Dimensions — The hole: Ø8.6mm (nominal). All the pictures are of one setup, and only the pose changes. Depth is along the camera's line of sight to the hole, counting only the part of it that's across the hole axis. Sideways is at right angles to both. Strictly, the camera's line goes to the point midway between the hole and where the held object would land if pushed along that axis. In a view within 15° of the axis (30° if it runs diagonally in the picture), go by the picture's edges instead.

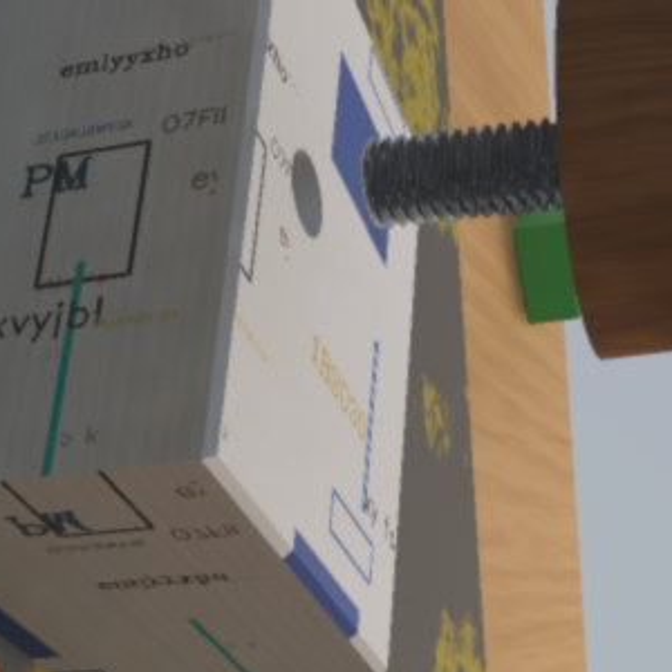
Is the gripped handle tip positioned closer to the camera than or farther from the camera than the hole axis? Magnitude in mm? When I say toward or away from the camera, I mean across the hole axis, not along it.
closer, 11.7 mm
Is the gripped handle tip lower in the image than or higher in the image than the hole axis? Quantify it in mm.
0.0 mm

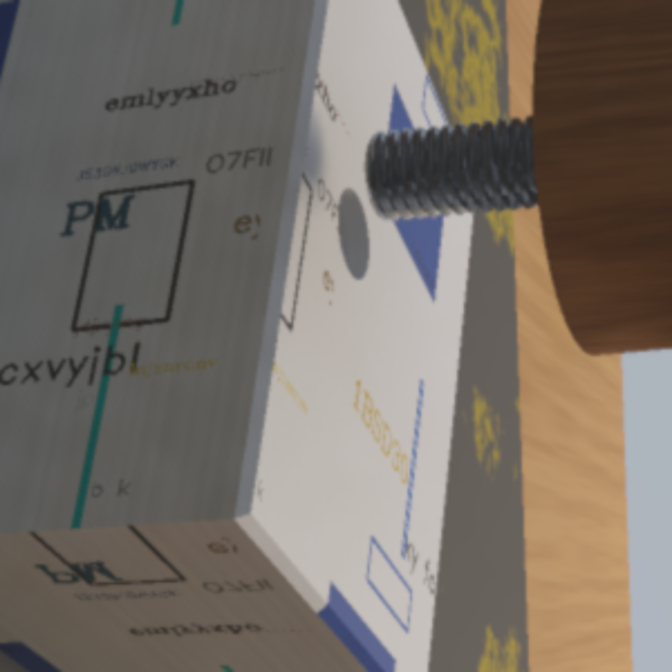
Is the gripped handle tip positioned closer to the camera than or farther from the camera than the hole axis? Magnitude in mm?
closer, 4.3 mm
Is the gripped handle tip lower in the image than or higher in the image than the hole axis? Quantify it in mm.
higher, 4.7 mm

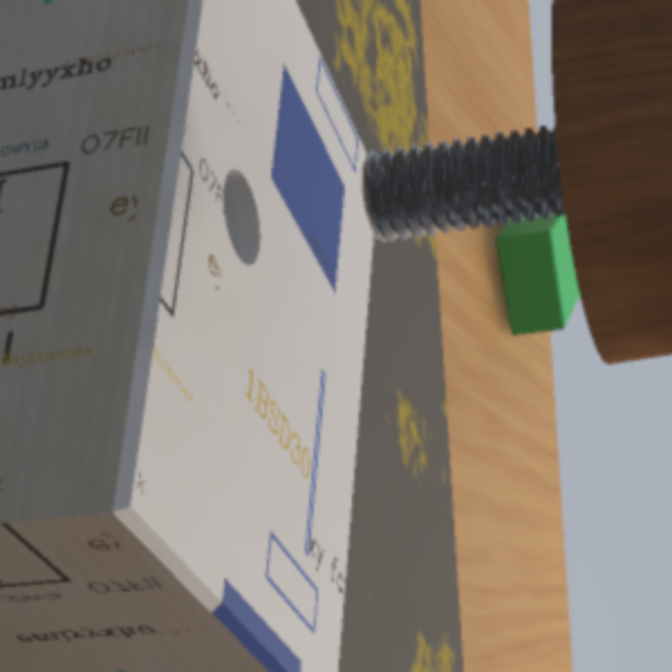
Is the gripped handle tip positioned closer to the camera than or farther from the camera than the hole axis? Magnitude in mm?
0.0 mm
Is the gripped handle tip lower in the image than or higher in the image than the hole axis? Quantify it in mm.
0.0 mm

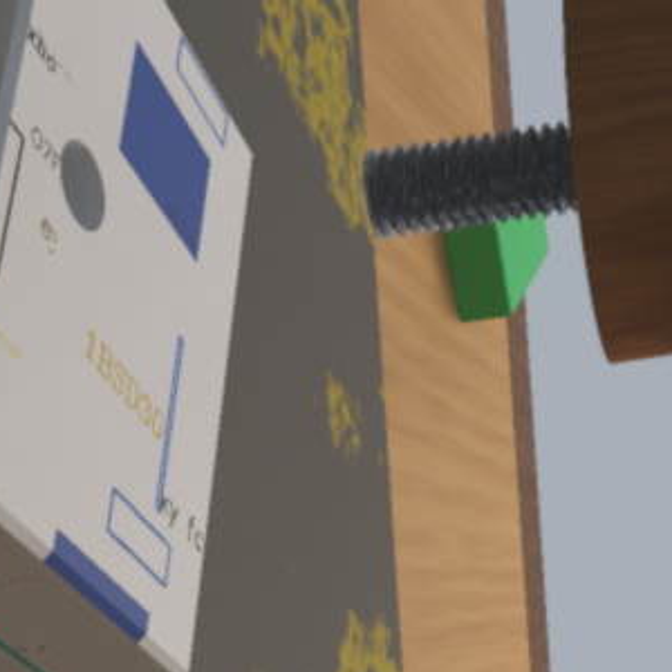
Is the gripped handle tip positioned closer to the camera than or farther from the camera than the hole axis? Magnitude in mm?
closer, 4.9 mm
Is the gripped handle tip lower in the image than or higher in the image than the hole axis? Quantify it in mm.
lower, 4.8 mm

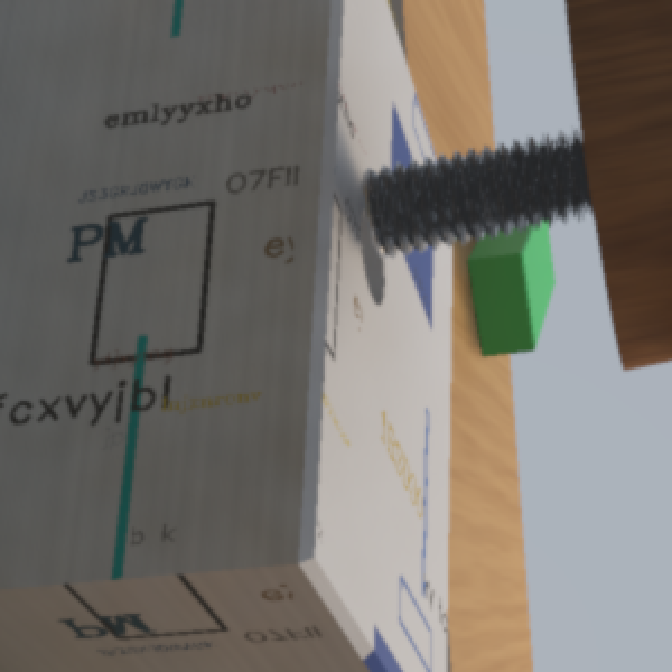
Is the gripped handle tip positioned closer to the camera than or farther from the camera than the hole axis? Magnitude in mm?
closer, 3.3 mm
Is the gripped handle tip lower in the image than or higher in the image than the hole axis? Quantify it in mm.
higher, 3.6 mm

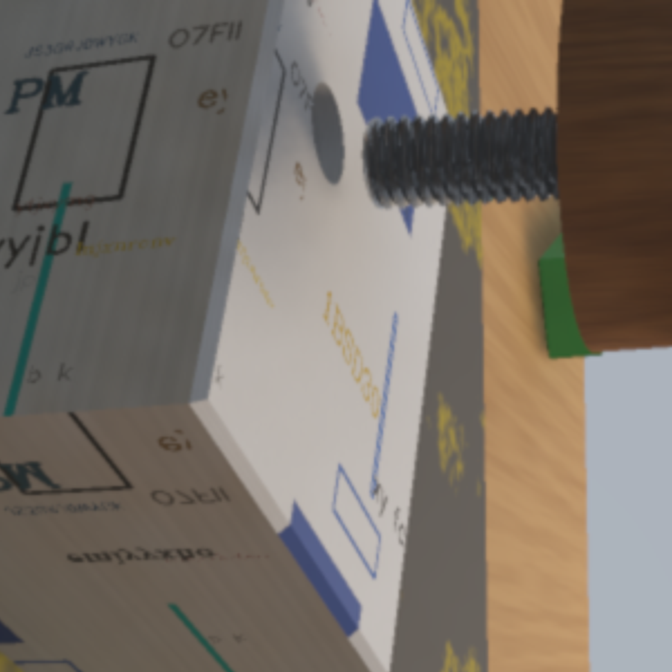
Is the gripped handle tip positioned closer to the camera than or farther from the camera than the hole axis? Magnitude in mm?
farther, 2.5 mm
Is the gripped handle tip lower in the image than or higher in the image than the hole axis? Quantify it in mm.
lower, 3.0 mm

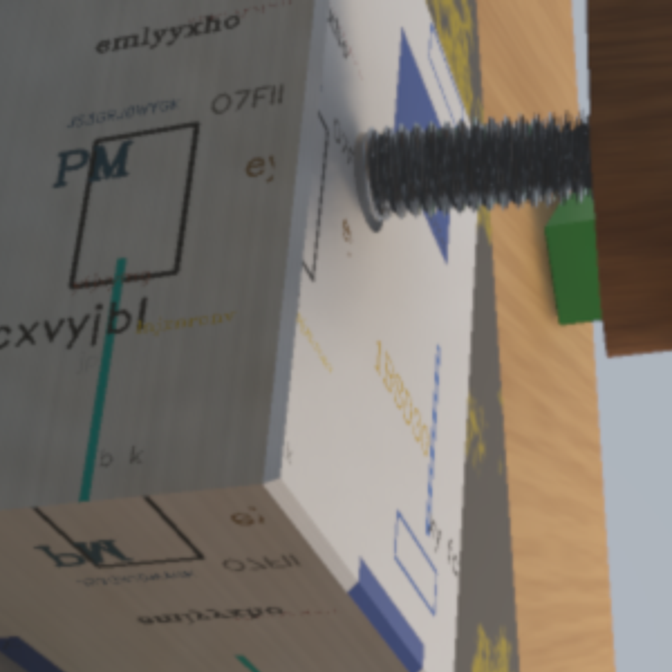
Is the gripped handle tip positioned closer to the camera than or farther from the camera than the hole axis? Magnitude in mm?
closer, 1.8 mm
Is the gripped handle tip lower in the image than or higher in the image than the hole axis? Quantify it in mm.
higher, 0.6 mm

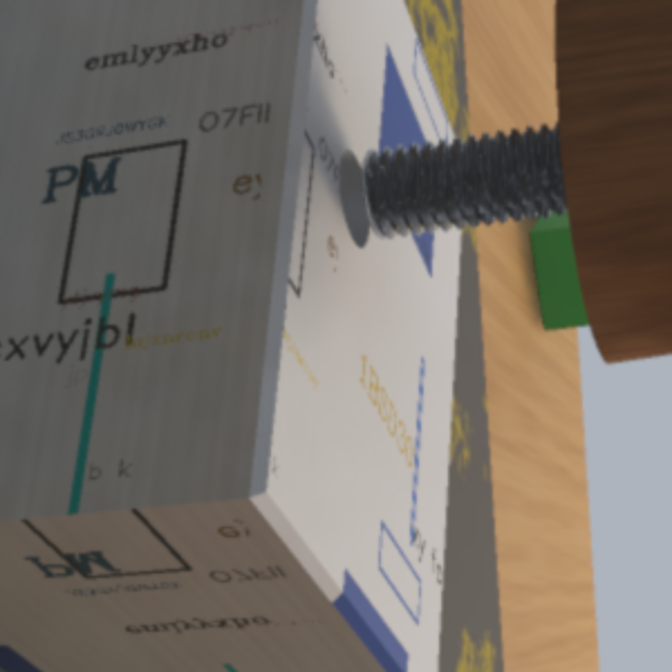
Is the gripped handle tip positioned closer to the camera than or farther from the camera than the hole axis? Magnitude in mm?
closer, 0.1 mm
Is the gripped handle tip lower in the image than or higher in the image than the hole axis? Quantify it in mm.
higher, 0.1 mm
